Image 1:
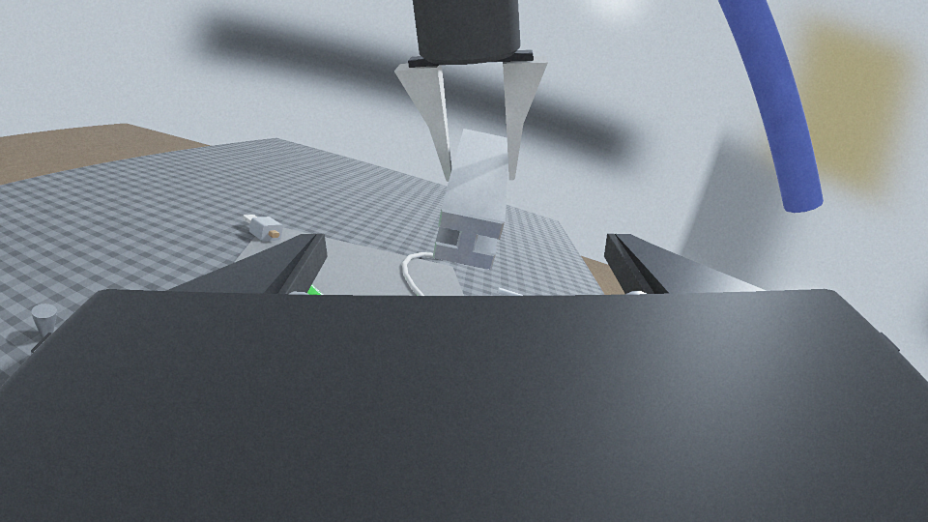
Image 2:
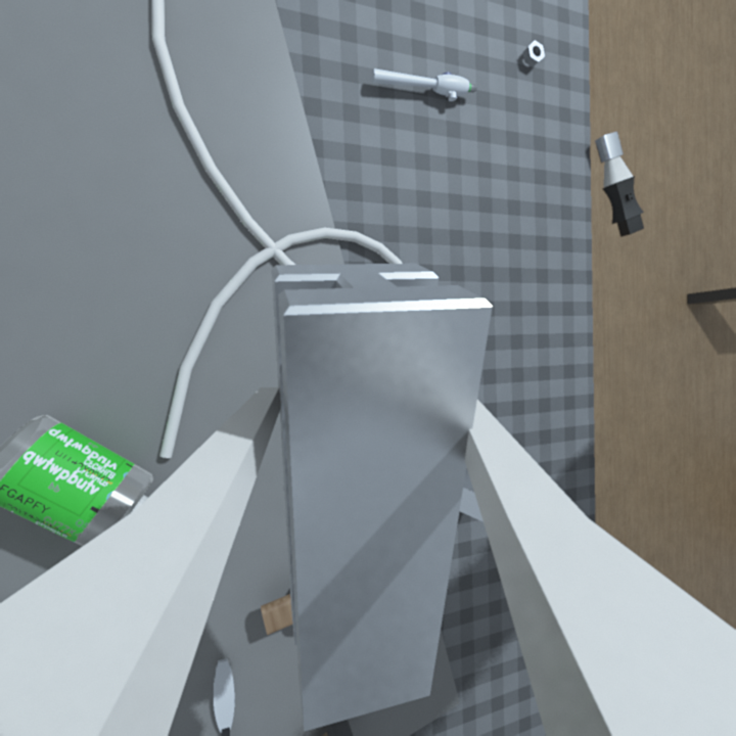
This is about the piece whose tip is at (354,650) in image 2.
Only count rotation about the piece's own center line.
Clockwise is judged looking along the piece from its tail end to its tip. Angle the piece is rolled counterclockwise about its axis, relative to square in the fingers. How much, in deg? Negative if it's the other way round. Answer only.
15
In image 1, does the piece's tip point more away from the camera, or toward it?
toward
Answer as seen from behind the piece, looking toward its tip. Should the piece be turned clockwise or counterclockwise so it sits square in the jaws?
clockwise
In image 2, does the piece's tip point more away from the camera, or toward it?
away
